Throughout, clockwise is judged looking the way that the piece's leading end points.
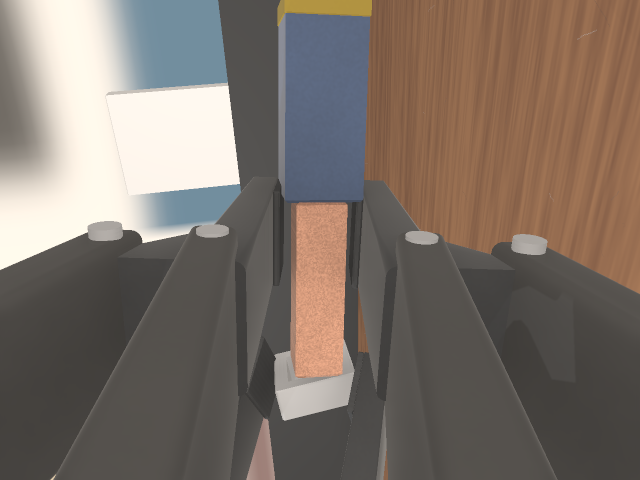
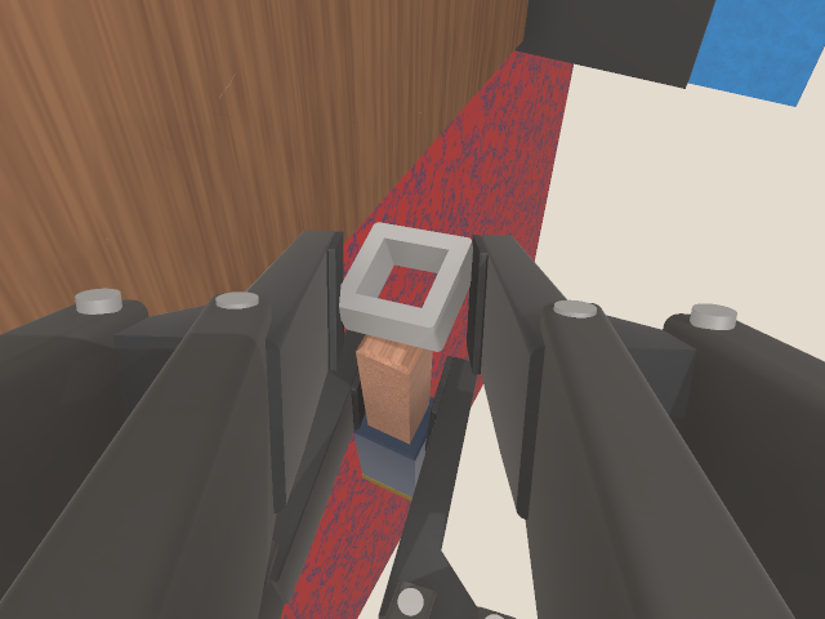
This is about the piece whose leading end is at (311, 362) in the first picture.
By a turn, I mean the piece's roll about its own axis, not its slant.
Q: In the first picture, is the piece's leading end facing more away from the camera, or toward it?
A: Toward
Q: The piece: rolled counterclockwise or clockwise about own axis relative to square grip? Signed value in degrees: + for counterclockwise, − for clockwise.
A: -22
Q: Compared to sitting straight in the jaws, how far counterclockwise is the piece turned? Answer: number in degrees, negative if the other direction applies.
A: -22
